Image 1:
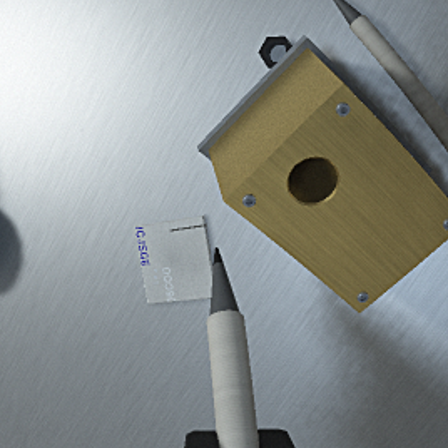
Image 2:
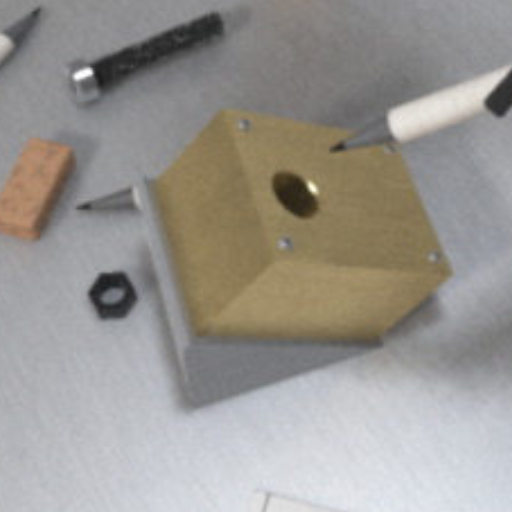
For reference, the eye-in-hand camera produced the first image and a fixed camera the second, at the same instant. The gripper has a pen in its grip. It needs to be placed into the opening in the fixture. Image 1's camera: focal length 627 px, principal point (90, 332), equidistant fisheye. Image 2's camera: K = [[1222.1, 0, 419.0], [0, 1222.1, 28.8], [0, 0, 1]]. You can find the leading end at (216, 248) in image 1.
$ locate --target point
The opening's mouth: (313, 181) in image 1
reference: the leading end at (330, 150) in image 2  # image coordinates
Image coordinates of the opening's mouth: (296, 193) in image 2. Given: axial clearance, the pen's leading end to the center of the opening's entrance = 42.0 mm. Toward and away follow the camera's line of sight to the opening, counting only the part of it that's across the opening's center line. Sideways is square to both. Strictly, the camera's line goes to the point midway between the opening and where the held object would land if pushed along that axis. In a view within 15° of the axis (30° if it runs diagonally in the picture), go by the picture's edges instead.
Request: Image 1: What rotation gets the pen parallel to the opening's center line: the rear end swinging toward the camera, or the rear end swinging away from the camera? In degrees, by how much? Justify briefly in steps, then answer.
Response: Leading end at (216, 248)
30 mm back along its center line: (230, 364)
If it were straight, that would be at (234, 332)
The difference has a component of 36.3 px away from the camera
At about 3.62 px/mm, that's 36.3 / 3.62 = 10.0 mm
Its rear end leans asin(10.0 / 30) = 19° that way, so its leading end points toward the camera
=> toward, 19°
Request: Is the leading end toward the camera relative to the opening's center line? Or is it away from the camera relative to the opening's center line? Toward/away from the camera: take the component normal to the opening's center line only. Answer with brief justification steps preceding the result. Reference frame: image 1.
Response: Image 1: leading end at (216, 248), opening at (313, 181)
Image 2: leading end at (330, 150), opening at (296, 193)
Let g be the gap along the axis, d the offset away from image 1's camera, and s the offset to the right in image 1
s ≈ -30.7 mm
In image 1 it looks 2.6 mm out along the axis: 0.52 g + 0.84 d + 0.13 s = 2.6
In image 2 it looks 12.7 mm out along the axis: 0.81 g + 0.28 d + 0.52 s = 12.7
Solving: g = 41.6 mm, d = -17.9 mm
=> toward
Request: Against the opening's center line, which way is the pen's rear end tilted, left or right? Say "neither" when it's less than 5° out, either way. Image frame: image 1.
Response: left
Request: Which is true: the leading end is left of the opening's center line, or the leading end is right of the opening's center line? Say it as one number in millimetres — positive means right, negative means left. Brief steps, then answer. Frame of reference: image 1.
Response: Leading end at (216, 248), opening at (313, 181)
Gap along the axis ≈ 42.0 mm
Pushed straight in, it lands at (197, 169)
Its miss has a component of 102.6 px left
Scale that way ≈ 3.34 px/mm
Offset = 102.6 / 3.34 = 30.7 mm
=> -30.7
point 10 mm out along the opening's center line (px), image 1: (322, 197)
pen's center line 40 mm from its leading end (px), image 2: (476, 97)
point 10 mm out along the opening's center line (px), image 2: (317, 173)
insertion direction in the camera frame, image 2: [-0.63, 0.63, 0.45]
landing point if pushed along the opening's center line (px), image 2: (231, 248)
